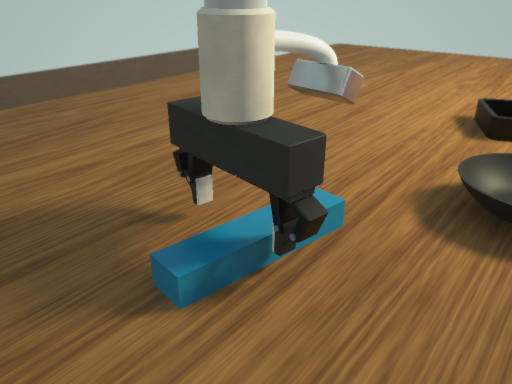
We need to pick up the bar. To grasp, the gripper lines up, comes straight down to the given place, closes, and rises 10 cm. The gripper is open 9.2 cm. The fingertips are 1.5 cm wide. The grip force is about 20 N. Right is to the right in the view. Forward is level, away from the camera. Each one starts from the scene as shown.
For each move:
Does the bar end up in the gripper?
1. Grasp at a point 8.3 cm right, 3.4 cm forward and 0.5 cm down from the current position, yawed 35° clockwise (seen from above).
No.
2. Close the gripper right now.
Yes.
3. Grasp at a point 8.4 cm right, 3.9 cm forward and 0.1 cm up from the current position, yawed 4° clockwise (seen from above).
No.
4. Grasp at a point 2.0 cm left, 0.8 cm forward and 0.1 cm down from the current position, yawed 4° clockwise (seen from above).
No.
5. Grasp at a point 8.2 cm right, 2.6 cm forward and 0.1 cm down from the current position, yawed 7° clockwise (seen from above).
Yes.
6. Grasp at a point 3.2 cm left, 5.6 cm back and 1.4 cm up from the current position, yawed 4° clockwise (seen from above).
No.
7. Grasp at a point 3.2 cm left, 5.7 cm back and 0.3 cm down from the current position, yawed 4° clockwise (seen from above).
Yes.
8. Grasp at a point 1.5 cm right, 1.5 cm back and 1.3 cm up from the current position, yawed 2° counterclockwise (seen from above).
No.
